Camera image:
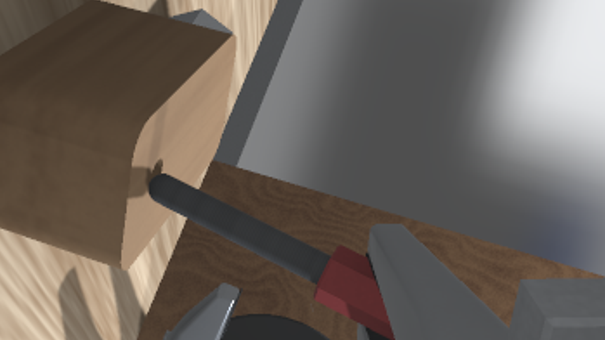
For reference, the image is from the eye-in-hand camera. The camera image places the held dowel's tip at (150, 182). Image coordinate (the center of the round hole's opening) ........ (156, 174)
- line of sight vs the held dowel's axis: 74°
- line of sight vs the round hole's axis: 74°
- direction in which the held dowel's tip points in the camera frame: [-0.86, -0.43, 0.27]
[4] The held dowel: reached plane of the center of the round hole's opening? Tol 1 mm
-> yes
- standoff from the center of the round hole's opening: 0.2 mm
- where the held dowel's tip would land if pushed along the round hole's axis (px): (149, 182)
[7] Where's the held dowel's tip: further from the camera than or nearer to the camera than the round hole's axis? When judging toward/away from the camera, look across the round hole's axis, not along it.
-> nearer
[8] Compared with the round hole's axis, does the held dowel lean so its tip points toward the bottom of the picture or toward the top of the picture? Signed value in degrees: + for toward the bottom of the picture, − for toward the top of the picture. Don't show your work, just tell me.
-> -9
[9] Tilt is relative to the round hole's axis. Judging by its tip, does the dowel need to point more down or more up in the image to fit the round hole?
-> down
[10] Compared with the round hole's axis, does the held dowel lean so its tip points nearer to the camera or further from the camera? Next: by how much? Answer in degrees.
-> 0°
